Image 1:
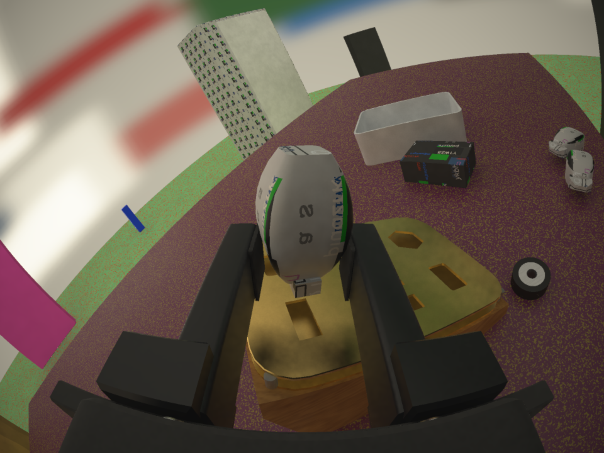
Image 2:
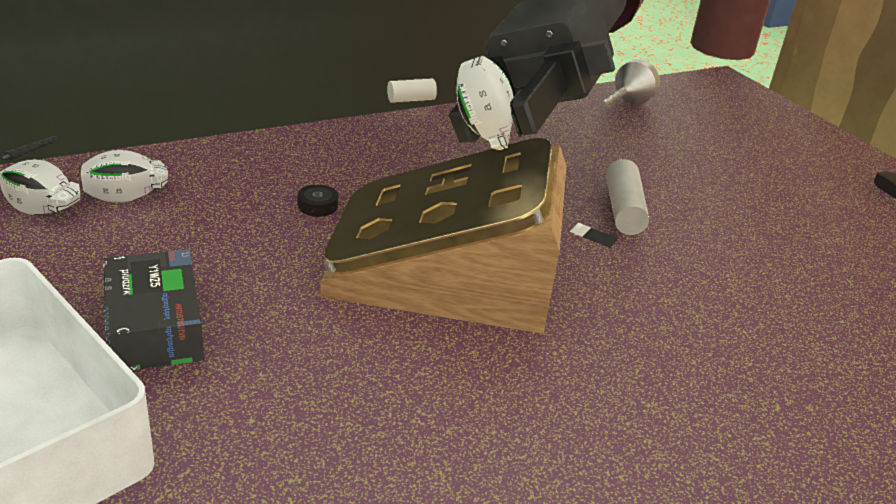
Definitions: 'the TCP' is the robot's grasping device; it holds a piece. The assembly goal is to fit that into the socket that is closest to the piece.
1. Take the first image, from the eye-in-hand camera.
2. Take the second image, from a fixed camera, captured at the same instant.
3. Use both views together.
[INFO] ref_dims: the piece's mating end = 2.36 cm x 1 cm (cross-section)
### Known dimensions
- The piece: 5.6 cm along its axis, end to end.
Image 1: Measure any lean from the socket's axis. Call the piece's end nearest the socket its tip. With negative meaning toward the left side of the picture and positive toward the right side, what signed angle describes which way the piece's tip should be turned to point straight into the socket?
+2°
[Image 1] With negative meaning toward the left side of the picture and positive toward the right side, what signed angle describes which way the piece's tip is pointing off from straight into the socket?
-2°
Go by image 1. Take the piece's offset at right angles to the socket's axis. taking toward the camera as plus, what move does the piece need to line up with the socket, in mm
+3.9 mm
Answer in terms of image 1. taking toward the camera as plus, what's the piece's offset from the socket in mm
-3.9 mm
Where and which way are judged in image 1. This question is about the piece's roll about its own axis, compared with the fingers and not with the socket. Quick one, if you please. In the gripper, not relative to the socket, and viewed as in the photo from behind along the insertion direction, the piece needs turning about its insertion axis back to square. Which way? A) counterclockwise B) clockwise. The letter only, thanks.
B
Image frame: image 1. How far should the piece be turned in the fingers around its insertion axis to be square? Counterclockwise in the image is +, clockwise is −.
-17°
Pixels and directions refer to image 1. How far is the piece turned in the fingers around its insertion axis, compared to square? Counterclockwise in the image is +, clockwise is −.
17°
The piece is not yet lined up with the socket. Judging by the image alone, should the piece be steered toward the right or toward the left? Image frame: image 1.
Toward the right
